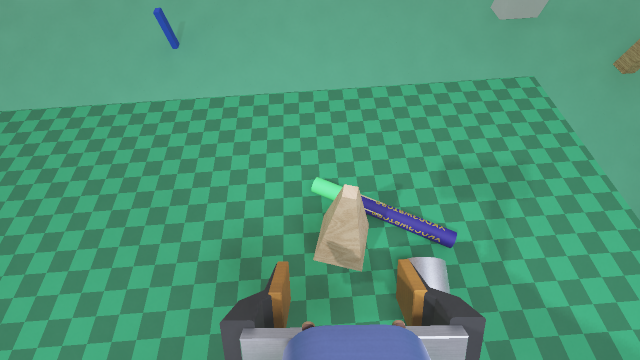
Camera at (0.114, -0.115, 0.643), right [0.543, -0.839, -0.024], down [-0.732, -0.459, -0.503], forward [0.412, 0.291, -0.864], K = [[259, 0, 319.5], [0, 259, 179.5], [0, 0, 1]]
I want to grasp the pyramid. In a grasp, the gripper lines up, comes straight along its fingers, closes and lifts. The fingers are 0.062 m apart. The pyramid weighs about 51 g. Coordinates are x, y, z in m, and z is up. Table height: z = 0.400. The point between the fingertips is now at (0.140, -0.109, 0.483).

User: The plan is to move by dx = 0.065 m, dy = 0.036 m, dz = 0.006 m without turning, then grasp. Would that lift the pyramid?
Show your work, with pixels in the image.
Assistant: Open fingertips: (302, 168) and (390, 166)
Their height above the table: 0.089 m
Way in: clear.
The fingers overlap it by 0.031 m from their tips.
Width at the pads: 0.012 m
Once gripped, the pads press on it about 15° from head-on.
Weight: about 51 g
Center of mass: (343, 230)
The pads can hold that.
Answer: Yes.
